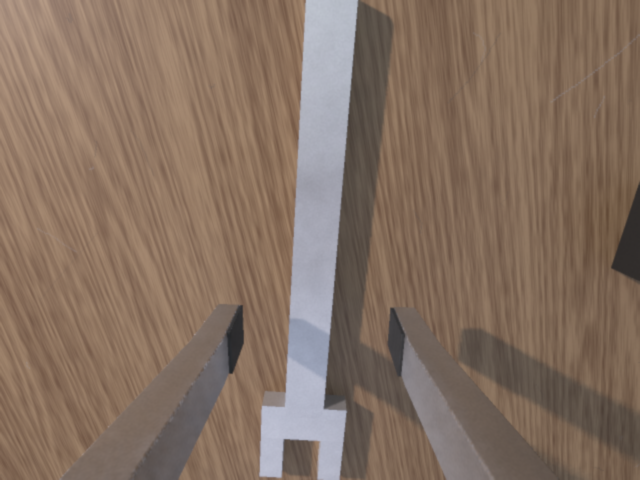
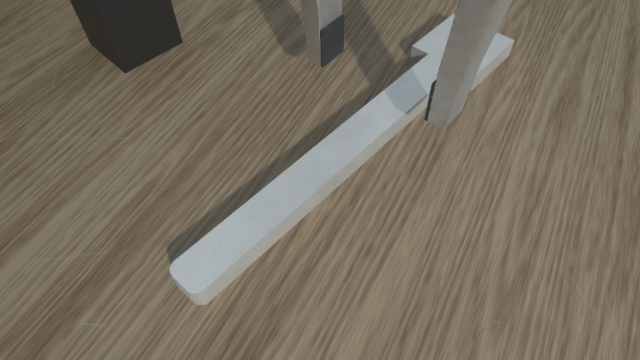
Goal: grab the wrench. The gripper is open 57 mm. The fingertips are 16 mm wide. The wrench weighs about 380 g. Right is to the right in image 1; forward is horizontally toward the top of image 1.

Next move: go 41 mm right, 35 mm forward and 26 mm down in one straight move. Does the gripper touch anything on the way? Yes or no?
Yes
